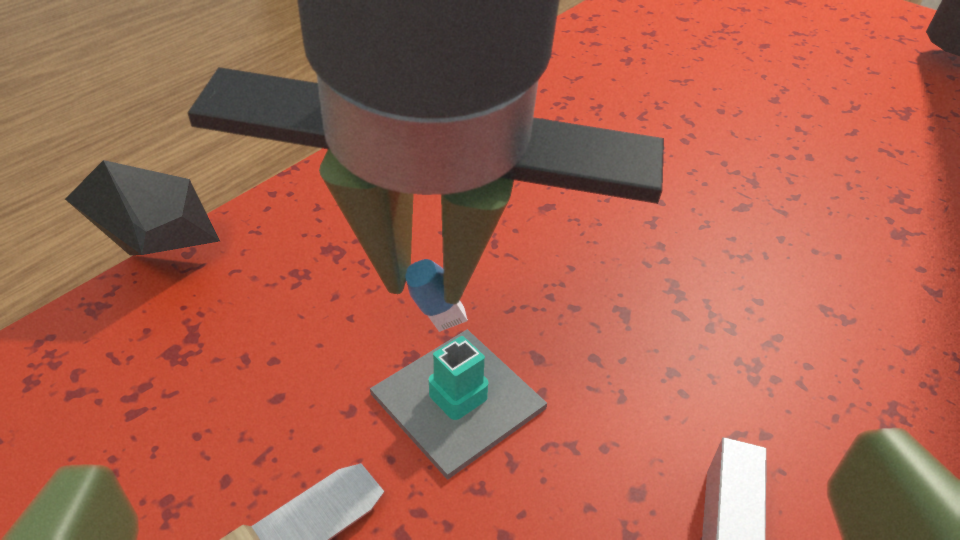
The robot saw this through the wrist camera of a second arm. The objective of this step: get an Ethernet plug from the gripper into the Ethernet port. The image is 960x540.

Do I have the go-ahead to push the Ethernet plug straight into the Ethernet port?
No. Swing the Ethernet plug's top 19.8 degrees right and 10.3 degrees away from the camera, pivoting on its lower end. Roll it 28.4 degrees counterclockwise, as seen from its top. Move the Ethernet plug 3 mm right and 3 mm toward the camera. Then push it straight in.
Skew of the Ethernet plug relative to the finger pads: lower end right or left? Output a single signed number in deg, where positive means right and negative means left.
20.1
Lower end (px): (451, 319)
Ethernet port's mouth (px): (458, 355)
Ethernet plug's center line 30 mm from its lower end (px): (422, 276)
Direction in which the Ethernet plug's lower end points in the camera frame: [0.31, 0.55, 0.77]
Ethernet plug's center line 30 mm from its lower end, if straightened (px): (452, 262)
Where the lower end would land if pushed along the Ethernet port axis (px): (451, 348)
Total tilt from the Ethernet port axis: 22.2 degrees
